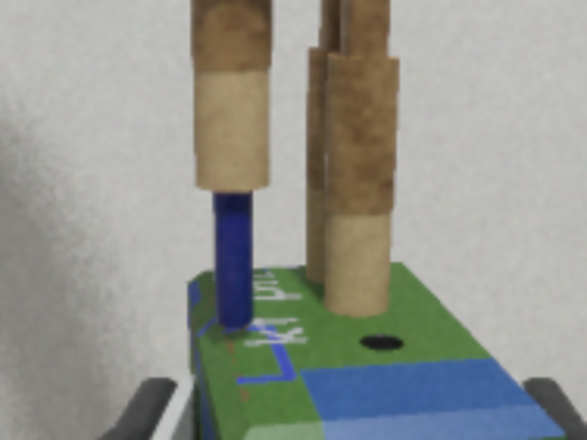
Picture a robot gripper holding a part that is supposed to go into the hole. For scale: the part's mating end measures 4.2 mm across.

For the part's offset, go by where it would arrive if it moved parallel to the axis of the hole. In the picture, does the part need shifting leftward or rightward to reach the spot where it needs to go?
It needs shifting rightward.
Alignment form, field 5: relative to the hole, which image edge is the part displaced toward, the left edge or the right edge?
Left edge
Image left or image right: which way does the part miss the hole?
Image left
